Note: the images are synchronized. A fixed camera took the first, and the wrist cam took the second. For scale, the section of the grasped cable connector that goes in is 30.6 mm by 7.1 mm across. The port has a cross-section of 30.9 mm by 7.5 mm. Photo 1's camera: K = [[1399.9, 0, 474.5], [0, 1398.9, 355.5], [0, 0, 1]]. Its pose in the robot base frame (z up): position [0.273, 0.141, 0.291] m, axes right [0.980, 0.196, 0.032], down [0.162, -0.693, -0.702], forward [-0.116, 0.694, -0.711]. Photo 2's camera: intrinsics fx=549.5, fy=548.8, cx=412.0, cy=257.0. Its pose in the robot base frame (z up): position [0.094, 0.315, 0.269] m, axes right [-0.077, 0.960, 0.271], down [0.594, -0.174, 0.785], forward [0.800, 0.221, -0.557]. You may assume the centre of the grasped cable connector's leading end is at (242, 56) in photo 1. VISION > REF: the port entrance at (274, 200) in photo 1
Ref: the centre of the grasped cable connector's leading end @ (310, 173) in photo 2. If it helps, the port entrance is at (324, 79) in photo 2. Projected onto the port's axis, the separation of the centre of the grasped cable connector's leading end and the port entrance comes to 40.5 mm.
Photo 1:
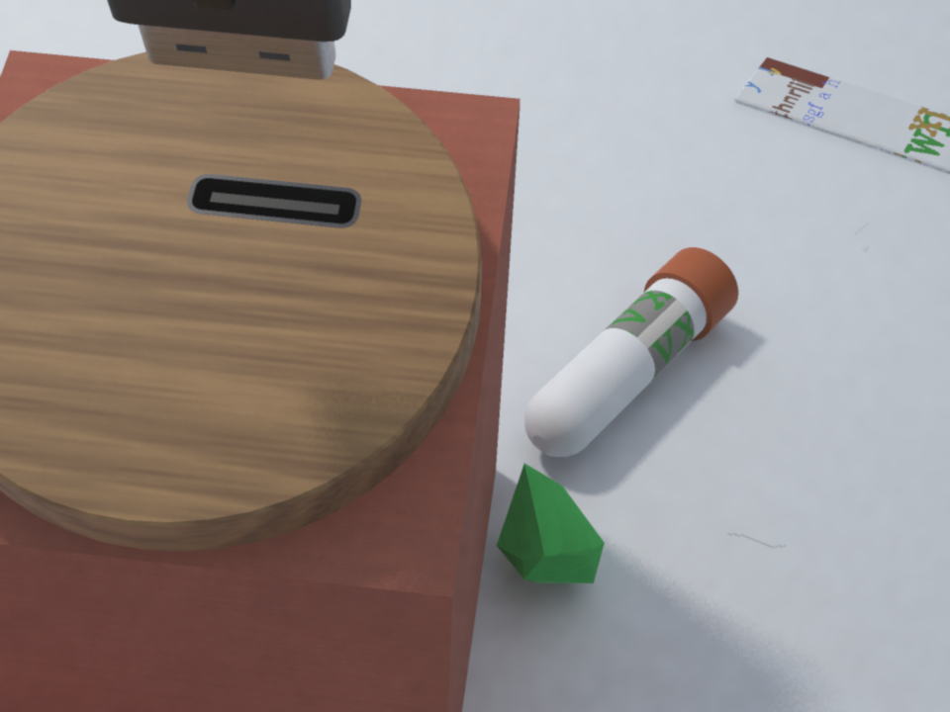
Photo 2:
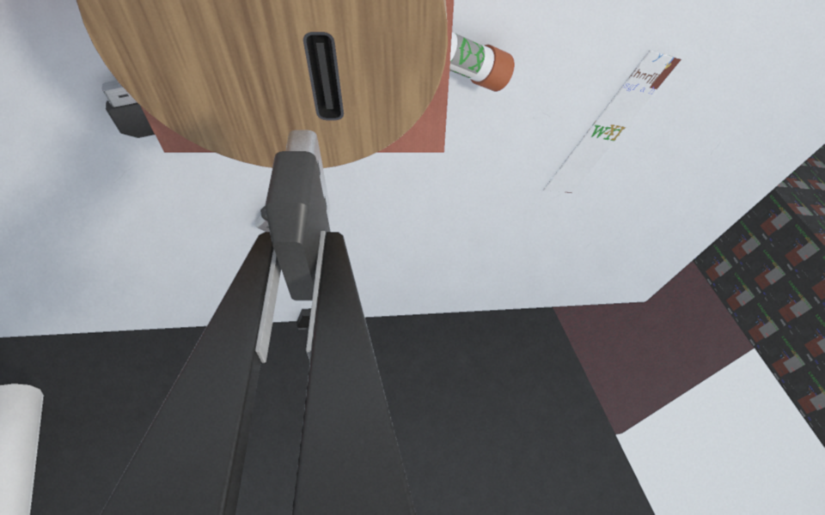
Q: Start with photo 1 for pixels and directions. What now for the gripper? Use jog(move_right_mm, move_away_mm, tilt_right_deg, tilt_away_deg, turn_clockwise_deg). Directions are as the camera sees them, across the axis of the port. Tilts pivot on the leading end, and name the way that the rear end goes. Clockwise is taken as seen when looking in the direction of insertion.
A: jog(0.1, 0.0, 0, 0, 0)
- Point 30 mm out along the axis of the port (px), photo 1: (251, 98)
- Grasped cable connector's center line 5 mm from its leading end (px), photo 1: (237, 35)
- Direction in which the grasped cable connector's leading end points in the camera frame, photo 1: [0.00, 0.49, 0.87]
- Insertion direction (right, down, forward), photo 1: [0.00, 0.49, 0.87]
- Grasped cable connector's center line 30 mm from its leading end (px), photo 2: (297, 263)
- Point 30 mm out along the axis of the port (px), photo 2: (315, 146)
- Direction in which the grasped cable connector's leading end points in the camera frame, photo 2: [0.00, -0.81, 0.58]
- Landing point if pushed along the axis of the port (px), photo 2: (324, 79)
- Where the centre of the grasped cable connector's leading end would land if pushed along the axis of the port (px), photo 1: (273, 200)
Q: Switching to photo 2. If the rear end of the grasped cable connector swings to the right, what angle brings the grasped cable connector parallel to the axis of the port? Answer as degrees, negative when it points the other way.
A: -0.2
